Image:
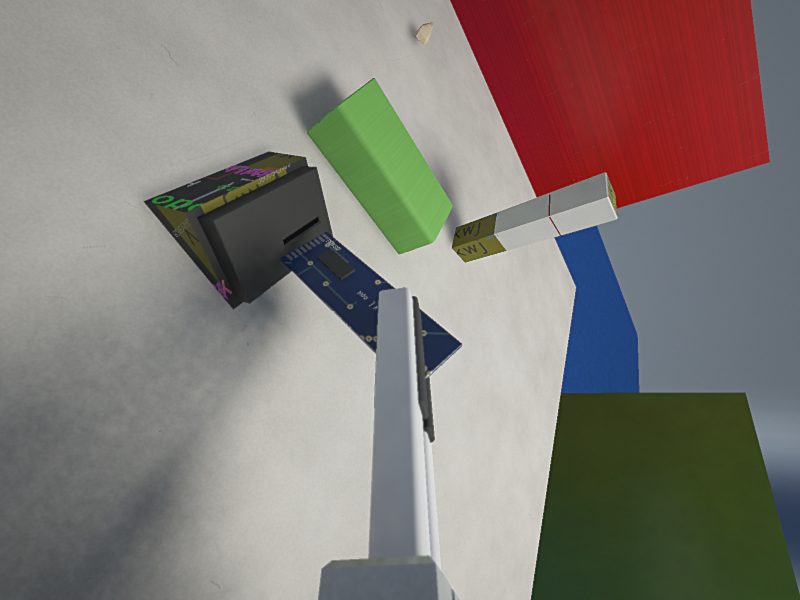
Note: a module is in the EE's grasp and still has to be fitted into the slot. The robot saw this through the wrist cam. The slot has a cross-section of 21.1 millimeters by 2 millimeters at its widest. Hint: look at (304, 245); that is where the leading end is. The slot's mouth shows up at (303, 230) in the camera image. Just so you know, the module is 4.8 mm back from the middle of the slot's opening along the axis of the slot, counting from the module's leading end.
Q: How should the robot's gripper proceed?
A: Swing the module's tail end 23 deg up in the image and 8 deg away from the camera, pivoting on its leading end. Turn it 9 deg clockwise, as seen from its tail end. Move the module 5.6 mm up in the image and 3.6 mm away from the camera. Then push it straight in.
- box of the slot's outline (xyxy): [283, 216, 320, 245]
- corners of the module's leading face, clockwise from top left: (279, 257), (326, 231), (327, 234), (281, 260)
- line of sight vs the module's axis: 46 deg
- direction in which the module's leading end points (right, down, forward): [-0.68, -0.58, 0.45]
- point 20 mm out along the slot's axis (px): (345, 237)
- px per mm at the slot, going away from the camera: 1.8
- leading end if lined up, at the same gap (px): (312, 231)
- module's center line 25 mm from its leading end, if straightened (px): (359, 256)
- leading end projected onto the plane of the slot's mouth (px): (294, 243)
